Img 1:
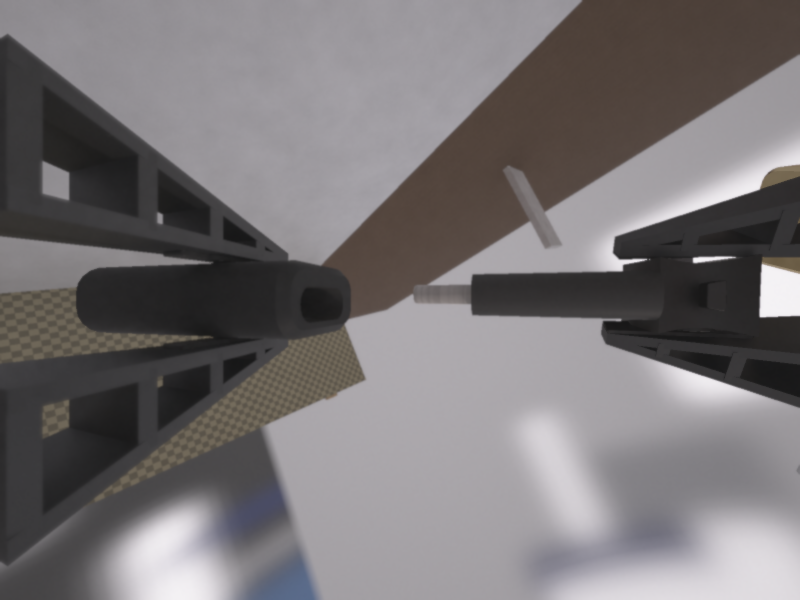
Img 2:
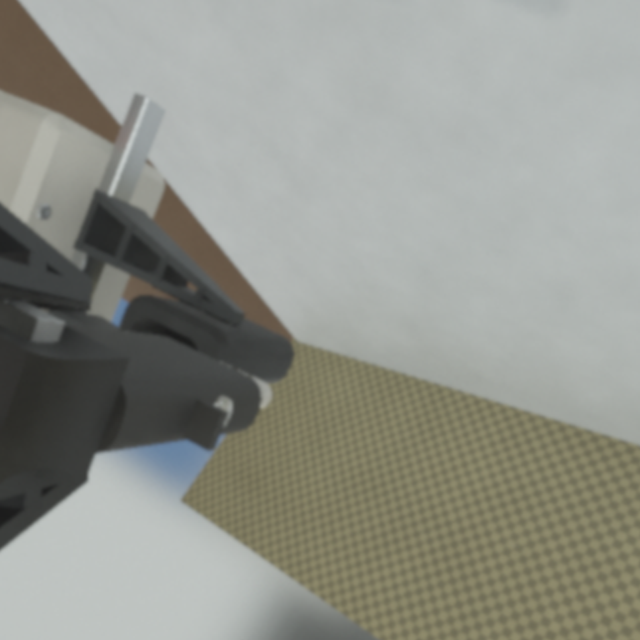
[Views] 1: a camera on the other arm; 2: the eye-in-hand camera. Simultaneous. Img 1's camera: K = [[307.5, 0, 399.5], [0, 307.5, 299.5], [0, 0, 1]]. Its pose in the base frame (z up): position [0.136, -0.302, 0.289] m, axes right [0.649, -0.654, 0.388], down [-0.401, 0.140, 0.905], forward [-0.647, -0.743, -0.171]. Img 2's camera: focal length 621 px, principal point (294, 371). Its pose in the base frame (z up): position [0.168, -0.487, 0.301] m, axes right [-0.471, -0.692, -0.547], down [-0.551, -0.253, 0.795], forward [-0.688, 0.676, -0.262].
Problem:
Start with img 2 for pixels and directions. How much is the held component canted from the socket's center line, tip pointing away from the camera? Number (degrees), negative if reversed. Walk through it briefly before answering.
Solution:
If it were straight, the held component would be seen about 23° from end-on
It's seen about 27° from end-on
Its tail end leans 27 - 23 = 4° farther from the camera, so its tip points closer to the camera
Answer: -4
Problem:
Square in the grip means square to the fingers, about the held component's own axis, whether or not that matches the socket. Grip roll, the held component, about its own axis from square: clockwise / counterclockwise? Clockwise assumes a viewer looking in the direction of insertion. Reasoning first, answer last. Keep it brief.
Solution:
Across its tip, its midline runs from (233, 394) to (242, 371)
Square in the fingers, that would run from (237, 395) to (238, 371)
So it's rolled about 22° clockwise
Answer: Clockwise
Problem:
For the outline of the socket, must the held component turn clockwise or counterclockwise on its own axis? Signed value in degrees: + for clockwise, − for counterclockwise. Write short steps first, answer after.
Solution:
Across its tip, its midline runs from (233, 394) to (242, 371)
Matched to the socket, that would run from (233, 394) to (242, 372)
So it's rolled about 2° counterclockwise
Answer: 2
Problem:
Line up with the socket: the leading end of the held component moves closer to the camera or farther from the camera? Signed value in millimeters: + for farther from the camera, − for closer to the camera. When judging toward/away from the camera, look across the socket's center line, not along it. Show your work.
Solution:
Img 2: tip at (237, 383), socket at (163, 342)
Img 1: tip at (421, 293), socket at (324, 304)
Let g be the gap along the axis, d the offset away from img 2's camera, and s the offset downward in img 2
s ≈ 9.8 mm
In img 2 it looks -17.2 mm out along the axis: 0.49 g + 0.87 d - 0.05 s = -17.2
In img 1 it looks 31.2 mm out along the axis: 0.88 g - 0.44 d + 0.2 s = 31.2
Solving: g = 18.4 mm, d = -29.6 mm
Answer: 29.6
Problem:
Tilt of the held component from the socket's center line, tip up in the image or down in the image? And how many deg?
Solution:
2 deg down
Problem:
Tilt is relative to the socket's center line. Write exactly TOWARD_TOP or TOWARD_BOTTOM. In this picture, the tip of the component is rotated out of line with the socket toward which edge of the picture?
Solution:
TOWARD_BOTTOM
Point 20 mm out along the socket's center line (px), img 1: (401, 304)
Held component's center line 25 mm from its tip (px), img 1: (500, 294)
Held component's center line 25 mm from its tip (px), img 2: (177, 382)
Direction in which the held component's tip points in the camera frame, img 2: [0.37, 0.02, 0.93]
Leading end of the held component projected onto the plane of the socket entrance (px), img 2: (265, 381)
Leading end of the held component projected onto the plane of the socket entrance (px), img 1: (368, 294)
